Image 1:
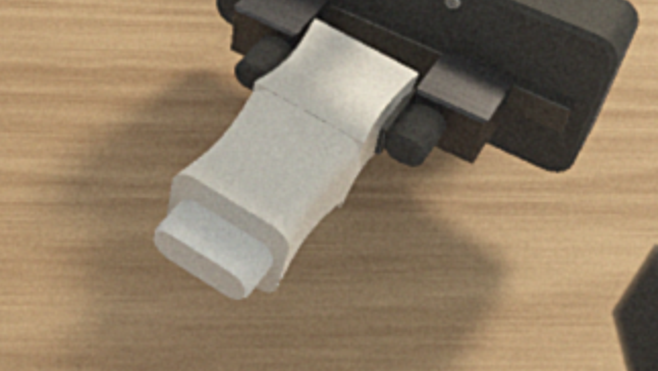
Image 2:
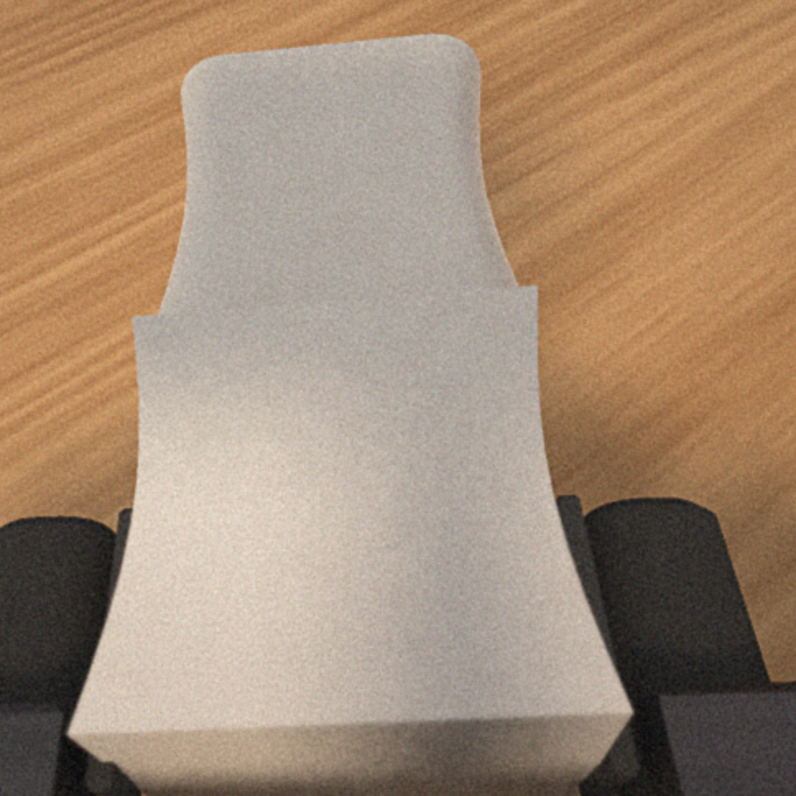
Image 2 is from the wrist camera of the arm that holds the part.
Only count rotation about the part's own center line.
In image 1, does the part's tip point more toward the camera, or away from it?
toward
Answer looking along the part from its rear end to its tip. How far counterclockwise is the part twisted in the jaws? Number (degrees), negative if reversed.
4
